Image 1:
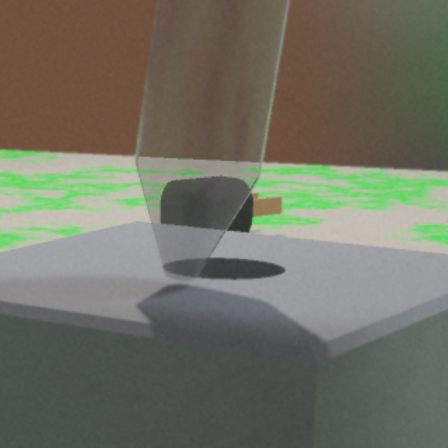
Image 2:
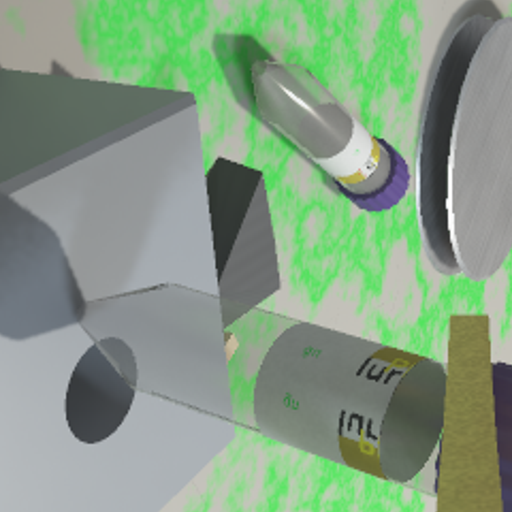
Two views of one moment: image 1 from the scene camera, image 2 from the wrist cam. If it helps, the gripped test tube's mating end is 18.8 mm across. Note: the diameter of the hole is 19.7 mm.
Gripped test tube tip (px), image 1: [180, 276]
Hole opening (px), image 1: [223, 268]
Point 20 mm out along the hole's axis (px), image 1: [227, 144]
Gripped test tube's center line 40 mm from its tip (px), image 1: [221, 13]
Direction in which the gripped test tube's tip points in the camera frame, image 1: [-0.10, 0.95, 0.30]
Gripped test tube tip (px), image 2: [87, 314]
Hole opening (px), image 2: [102, 390]
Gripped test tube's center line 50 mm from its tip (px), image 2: [320, 390]
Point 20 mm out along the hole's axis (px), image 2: [195, 412]
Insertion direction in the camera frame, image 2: [-0.93, -0.16, 0.33]
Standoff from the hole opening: 1 mm
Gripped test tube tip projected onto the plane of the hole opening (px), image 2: [80, 312]
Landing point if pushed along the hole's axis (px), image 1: [180, 285]
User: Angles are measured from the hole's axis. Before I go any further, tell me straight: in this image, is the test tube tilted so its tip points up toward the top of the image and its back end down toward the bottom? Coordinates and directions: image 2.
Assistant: Yes
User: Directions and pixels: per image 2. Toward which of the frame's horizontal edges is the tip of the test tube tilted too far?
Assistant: Toward the top edge
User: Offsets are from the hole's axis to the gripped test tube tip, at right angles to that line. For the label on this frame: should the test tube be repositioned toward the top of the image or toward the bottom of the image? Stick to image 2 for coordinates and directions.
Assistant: Bottom
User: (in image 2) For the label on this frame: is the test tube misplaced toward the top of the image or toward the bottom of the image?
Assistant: Top
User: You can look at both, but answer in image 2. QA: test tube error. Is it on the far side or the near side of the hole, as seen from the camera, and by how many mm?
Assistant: Near side, 12 mm
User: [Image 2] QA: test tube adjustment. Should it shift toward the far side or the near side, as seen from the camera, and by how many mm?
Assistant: Far side, 12 mm
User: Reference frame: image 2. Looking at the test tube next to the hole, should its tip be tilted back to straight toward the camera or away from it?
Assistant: Its tip should be tilted back toward the camera.
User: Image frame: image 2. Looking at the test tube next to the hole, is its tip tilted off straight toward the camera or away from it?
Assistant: Its tip is tilted off away from the camera.
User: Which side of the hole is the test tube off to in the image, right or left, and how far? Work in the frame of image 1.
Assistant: Left, 7 mm
